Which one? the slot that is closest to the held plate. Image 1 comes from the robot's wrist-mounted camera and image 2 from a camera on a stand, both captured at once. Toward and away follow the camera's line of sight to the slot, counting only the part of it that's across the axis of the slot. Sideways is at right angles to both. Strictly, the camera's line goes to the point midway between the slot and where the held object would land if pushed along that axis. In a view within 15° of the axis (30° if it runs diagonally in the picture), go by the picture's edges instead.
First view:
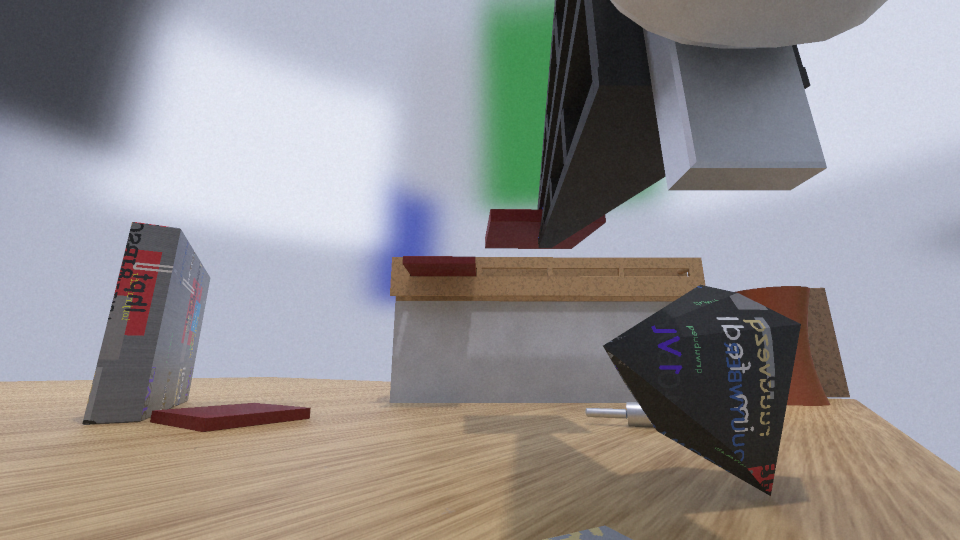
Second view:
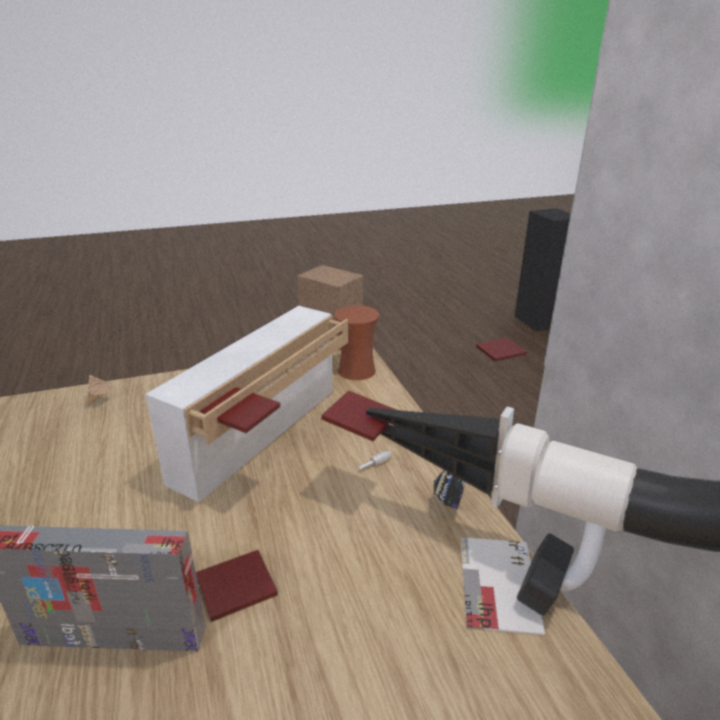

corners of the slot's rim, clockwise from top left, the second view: x=256, y=390, x=287, y=368, x=287, y=373, x=256, y=395
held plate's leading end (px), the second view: x=335, y=404
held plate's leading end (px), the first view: x=528, y=244
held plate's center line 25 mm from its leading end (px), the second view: x=358, y=414
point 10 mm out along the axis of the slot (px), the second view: x=280, y=384
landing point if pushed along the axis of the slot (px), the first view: x=515, y=275
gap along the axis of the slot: 72.4 mm
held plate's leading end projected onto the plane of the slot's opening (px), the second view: x=272, y=383
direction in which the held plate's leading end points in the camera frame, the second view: [-0.87, -0.32, 0.38]
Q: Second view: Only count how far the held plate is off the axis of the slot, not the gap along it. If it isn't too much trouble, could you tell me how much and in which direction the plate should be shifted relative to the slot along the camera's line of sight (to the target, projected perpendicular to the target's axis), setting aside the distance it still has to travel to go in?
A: 1.7 mm toward the camera
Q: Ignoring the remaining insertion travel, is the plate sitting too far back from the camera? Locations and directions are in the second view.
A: Yes.
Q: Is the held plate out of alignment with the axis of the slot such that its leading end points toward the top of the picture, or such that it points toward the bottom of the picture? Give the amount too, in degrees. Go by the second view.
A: up, 4°
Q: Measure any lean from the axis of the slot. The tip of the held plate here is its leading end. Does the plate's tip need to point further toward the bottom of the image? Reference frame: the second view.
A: Yes
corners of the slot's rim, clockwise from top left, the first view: x=481, y=267, x=547, y=268, x=547, y=276, x=481, y=276
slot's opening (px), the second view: x=272, y=381
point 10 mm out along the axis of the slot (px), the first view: x=516, y=268
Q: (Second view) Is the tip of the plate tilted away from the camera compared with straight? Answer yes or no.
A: no
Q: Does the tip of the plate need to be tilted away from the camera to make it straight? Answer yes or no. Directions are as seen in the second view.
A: yes
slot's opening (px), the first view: x=514, y=272
